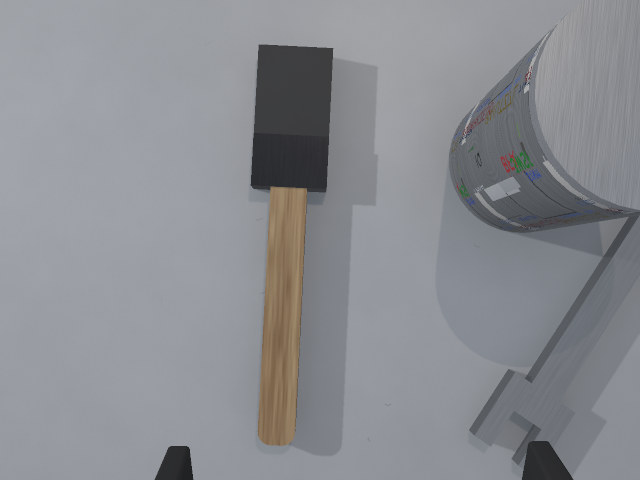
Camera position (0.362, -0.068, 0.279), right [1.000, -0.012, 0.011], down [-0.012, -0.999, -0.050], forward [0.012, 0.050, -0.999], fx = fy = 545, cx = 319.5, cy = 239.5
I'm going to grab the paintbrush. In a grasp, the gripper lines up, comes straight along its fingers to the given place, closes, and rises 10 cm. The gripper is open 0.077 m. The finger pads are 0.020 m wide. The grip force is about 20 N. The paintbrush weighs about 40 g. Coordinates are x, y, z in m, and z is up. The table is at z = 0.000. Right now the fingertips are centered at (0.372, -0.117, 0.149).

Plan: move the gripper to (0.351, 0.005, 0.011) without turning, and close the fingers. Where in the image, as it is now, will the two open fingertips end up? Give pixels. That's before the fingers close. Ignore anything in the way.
(213, 121) and (368, 120)

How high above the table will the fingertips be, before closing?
0.011 m

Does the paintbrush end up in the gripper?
Yes.
